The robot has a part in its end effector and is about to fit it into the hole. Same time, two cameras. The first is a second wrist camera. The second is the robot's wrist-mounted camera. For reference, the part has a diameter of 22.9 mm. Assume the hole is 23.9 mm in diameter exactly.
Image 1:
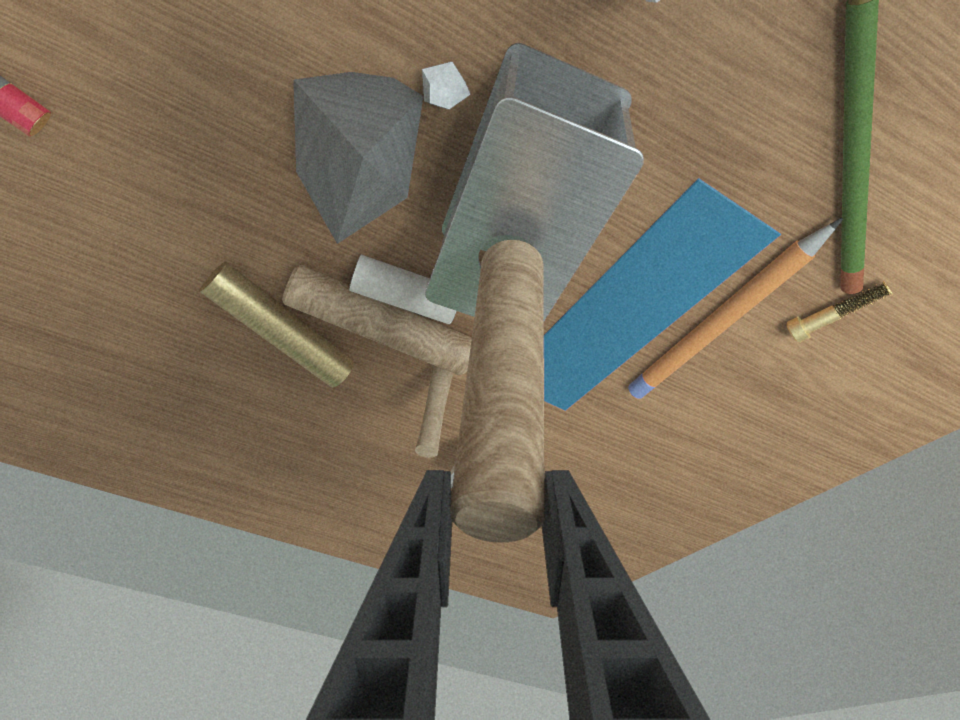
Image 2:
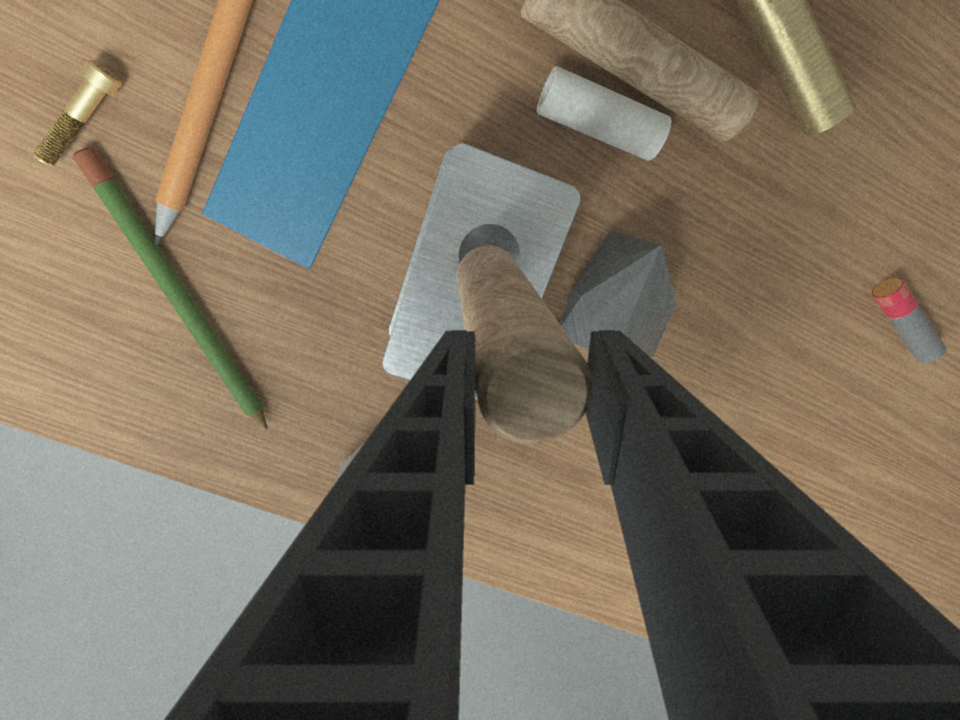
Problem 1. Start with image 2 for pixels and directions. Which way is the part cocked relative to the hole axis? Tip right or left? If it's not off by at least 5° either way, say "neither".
neither
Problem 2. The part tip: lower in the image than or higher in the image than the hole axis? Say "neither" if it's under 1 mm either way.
Lower
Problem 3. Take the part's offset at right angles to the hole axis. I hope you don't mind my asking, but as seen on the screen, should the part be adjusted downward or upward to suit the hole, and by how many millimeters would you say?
Upward, 6.0 mm
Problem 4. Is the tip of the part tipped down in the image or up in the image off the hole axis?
Up
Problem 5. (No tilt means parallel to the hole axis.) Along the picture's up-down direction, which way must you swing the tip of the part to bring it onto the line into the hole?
Downward
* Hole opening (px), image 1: (508, 260)
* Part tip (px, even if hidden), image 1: (512, 263)
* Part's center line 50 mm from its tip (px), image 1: (506, 358)
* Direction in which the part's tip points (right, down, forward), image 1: [0.08, -0.71, 0.70]
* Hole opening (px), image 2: (489, 255)
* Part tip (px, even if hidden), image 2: (487, 275)
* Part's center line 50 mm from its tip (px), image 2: (503, 314)
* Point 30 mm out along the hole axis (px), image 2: (500, 268)
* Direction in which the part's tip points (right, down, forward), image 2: [-0.08, -0.36, 0.93]
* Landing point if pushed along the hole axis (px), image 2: (484, 271)
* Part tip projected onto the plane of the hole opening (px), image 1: (513, 248)
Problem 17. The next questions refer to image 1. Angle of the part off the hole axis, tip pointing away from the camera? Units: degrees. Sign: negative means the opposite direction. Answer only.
2
